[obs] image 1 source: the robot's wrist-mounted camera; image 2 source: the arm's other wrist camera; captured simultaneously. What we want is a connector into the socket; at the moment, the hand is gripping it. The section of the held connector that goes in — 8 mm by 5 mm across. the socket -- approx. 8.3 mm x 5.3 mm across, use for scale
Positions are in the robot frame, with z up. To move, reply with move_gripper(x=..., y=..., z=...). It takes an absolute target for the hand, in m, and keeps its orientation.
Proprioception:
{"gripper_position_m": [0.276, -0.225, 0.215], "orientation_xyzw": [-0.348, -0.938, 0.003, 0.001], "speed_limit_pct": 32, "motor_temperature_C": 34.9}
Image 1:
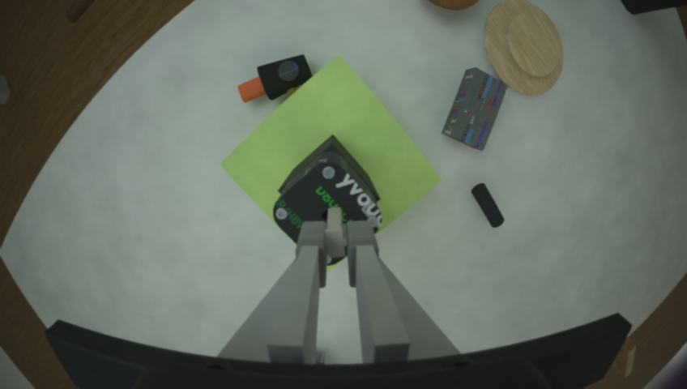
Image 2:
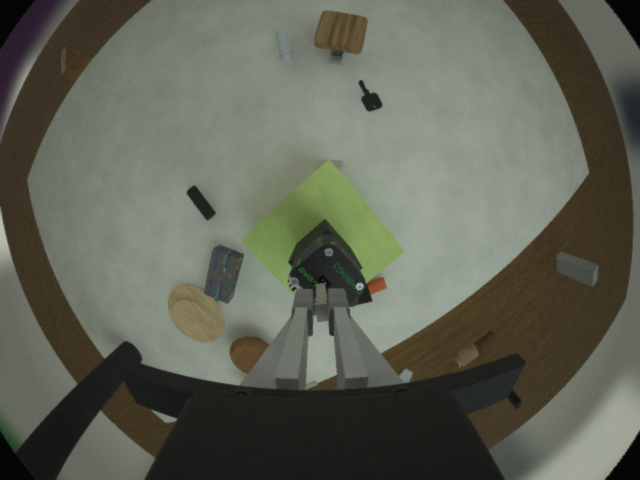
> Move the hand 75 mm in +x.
move_gripper(x=0.351, y=-0.225, z=0.215)
